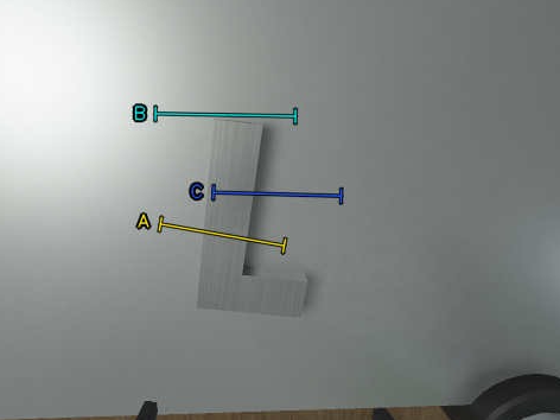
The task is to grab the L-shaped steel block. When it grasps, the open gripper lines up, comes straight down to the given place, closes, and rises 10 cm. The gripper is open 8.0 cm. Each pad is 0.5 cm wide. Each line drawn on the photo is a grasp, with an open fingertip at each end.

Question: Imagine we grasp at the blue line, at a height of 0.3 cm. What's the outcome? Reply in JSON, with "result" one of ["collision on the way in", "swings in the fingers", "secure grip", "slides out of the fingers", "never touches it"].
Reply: {"result": "collision on the way in"}
